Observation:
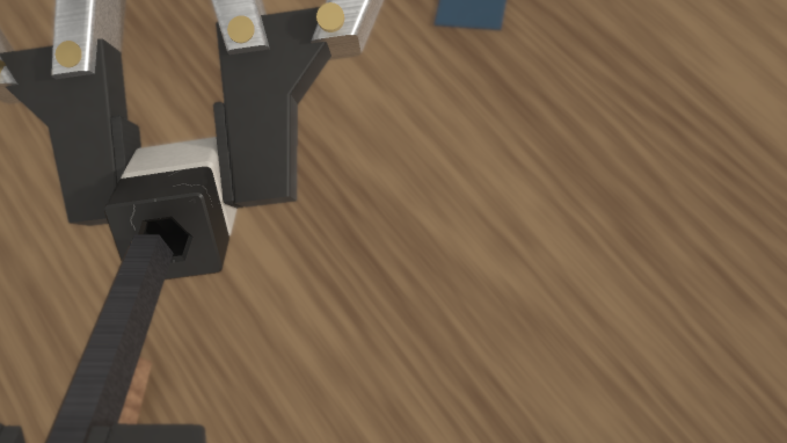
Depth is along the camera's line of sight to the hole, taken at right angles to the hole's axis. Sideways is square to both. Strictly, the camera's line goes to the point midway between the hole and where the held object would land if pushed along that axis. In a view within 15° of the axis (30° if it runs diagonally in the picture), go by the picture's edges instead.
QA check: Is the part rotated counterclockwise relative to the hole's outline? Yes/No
No
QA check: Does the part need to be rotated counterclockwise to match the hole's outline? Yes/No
Yes
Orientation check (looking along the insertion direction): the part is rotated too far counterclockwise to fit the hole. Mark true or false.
False
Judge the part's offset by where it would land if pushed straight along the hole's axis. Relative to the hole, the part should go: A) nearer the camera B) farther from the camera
A
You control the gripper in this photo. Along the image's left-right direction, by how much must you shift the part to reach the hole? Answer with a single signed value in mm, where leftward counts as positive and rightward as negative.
-1.4 mm
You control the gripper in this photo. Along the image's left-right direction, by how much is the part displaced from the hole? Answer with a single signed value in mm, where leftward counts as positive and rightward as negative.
+1.4 mm
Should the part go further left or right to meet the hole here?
right
